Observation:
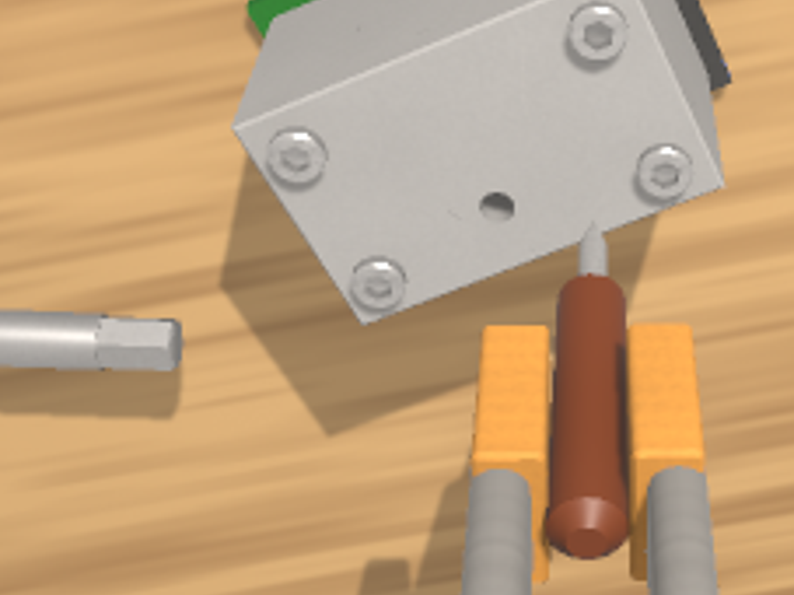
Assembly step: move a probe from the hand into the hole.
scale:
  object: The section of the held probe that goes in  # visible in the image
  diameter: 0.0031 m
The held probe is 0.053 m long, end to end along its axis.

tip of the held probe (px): (593, 224)
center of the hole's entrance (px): (497, 207)
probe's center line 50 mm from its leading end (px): (587, 516)
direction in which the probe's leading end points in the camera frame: [-0.04, -0.59, 0.81]
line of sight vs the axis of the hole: 30 deg
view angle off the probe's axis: 31 deg
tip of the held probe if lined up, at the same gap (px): (494, 237)
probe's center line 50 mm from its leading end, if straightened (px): (598, 516)
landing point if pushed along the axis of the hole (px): (592, 195)
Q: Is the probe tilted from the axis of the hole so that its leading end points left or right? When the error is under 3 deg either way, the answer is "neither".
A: neither
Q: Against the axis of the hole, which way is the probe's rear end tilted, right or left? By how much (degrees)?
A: left, 1 deg
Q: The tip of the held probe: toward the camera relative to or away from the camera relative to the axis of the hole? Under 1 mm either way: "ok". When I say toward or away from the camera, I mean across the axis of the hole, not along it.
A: toward
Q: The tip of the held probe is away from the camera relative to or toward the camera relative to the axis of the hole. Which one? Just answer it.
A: toward
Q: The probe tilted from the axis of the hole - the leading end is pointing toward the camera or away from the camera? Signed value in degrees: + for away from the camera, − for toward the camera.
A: 0
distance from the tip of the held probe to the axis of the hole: 0.0113 m
